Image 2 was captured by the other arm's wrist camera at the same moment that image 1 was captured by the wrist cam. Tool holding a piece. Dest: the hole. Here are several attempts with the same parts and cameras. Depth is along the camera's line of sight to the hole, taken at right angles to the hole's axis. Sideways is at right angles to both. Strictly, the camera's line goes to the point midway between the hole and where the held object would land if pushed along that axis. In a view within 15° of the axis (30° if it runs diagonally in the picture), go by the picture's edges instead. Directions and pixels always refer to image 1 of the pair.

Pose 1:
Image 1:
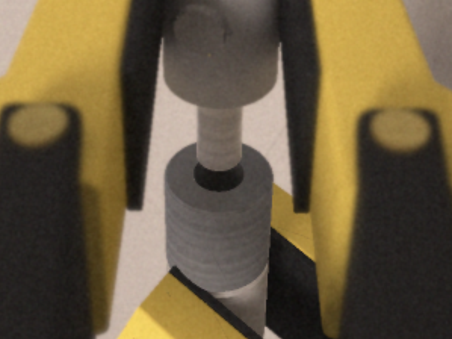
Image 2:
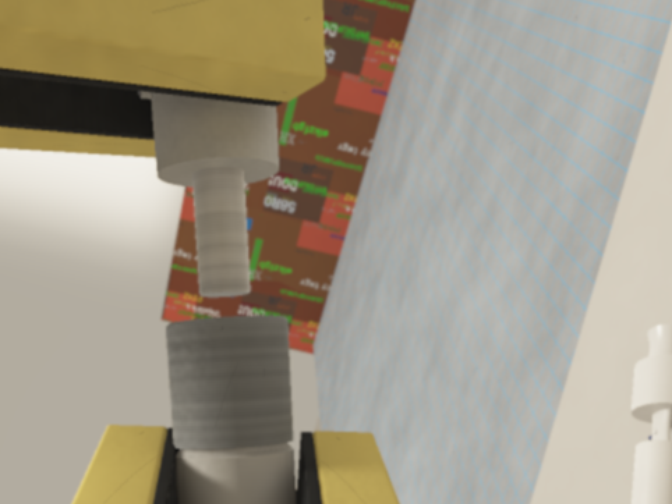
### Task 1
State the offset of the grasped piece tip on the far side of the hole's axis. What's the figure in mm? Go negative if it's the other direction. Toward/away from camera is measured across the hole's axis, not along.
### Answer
0
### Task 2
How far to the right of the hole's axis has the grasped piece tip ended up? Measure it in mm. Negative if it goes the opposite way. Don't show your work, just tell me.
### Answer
0
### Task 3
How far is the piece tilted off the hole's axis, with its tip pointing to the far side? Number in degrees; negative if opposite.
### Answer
0.0
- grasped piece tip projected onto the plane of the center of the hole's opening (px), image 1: (218, 173)
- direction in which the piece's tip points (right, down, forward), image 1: [-0.02, 0.86, 0.52]

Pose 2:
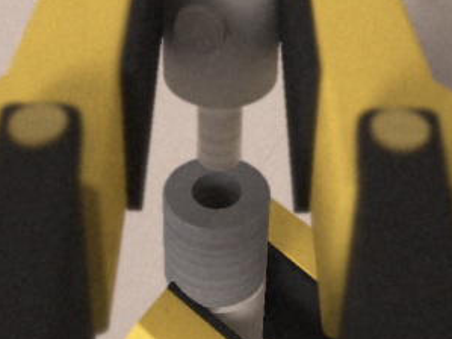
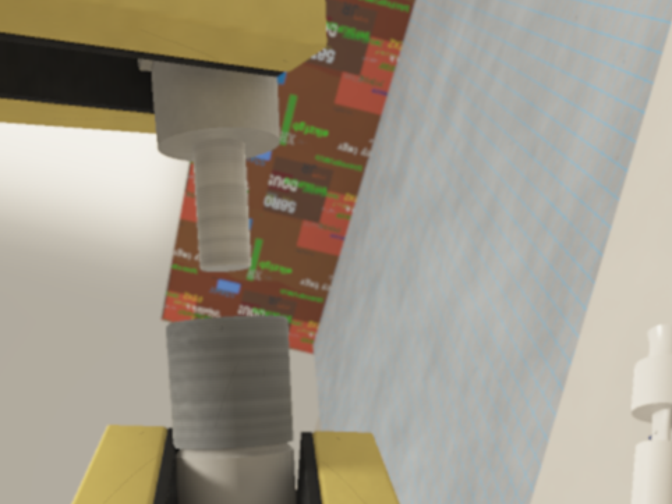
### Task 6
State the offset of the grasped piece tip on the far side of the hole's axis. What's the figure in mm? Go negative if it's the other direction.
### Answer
0
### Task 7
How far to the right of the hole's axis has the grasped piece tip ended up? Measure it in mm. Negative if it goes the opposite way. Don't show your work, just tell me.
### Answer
0
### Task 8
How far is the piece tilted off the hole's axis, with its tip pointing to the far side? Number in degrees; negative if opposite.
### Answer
0.0
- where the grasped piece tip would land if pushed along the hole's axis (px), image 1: (218, 189)
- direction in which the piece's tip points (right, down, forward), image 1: [-0.02, 0.86, 0.52]

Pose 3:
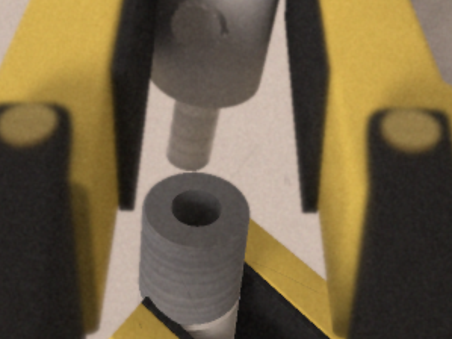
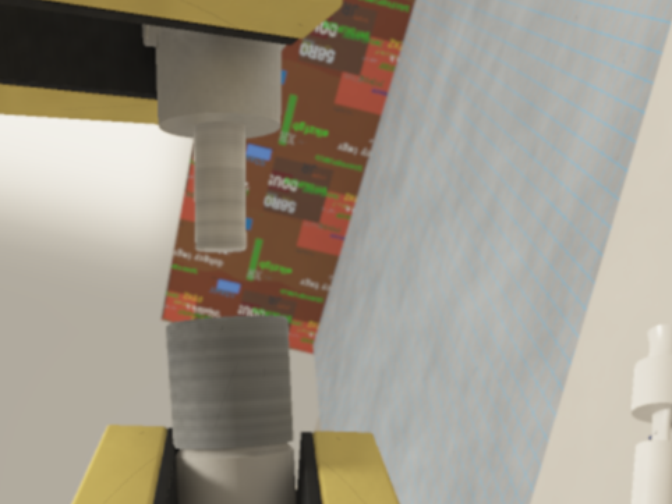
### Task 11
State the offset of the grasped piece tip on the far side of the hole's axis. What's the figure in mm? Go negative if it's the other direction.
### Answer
1
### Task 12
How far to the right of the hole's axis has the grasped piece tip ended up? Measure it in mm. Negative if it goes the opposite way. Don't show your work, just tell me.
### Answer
-2
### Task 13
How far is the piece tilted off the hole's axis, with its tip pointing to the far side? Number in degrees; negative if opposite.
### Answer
-0.8
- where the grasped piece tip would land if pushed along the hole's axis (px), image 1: (184, 203)
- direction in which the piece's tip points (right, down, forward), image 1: [-0.17, 0.85, 0.49]

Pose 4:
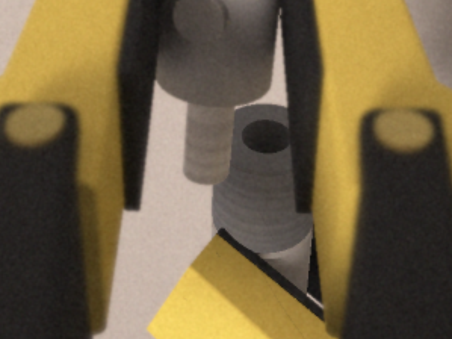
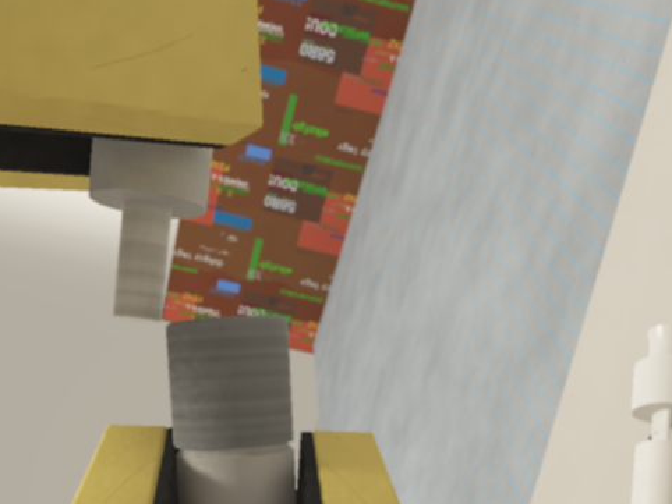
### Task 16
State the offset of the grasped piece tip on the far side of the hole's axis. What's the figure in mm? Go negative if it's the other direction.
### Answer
-9
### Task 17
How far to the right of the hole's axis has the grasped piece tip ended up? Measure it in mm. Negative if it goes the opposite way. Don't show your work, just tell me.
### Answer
-9
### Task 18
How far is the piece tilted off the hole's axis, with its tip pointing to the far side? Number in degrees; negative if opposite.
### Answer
-9.1
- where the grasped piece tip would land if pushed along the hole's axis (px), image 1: (205, 177)
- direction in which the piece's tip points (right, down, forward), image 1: [-0.08, 0.92, 0.38]

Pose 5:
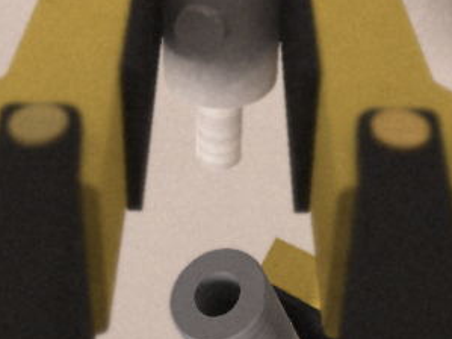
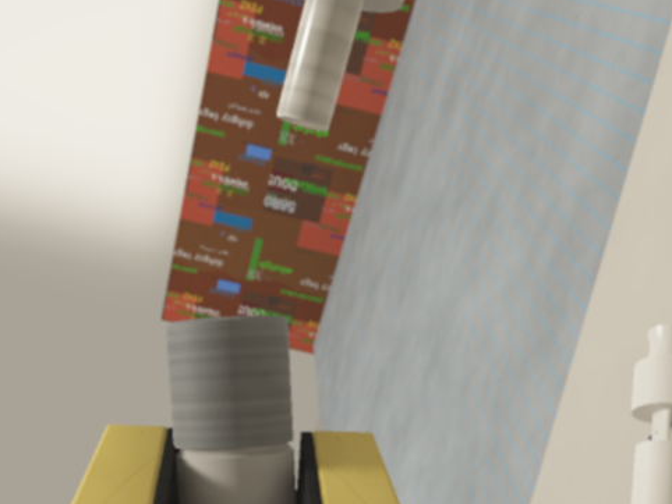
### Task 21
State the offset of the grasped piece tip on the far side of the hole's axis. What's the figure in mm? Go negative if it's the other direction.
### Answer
4
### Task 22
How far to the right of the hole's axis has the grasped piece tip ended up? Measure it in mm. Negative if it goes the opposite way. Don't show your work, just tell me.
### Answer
10
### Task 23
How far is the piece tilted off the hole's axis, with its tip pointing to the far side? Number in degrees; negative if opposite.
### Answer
-2.9
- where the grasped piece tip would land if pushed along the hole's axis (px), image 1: (261, 239)
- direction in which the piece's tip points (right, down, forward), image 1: [-0.02, 0.86, 0.52]

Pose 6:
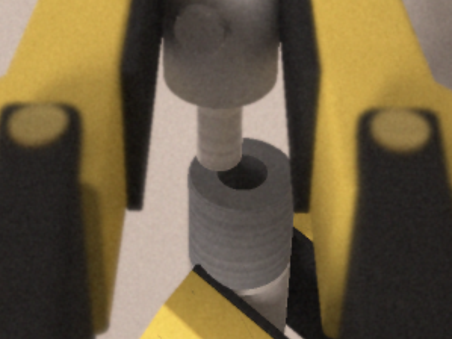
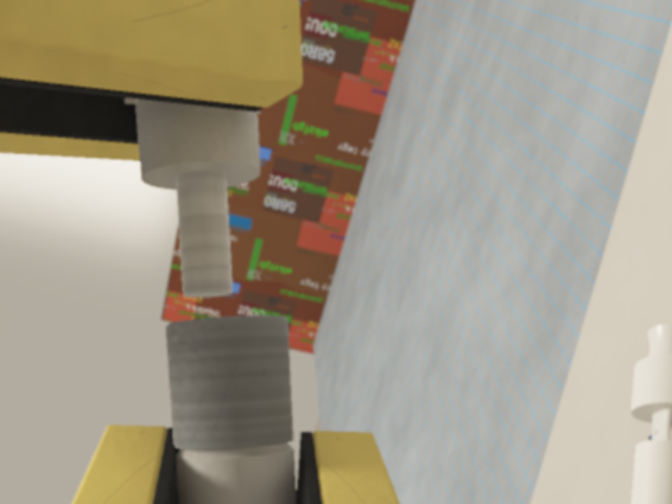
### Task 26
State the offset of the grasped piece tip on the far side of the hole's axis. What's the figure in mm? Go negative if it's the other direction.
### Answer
-1
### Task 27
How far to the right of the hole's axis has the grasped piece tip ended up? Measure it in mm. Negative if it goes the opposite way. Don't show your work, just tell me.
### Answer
-3
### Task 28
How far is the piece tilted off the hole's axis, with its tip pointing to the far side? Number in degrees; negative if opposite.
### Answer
0.0
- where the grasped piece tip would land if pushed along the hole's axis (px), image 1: (218, 175)
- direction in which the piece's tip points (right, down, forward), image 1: [-0.02, 0.86, 0.52]
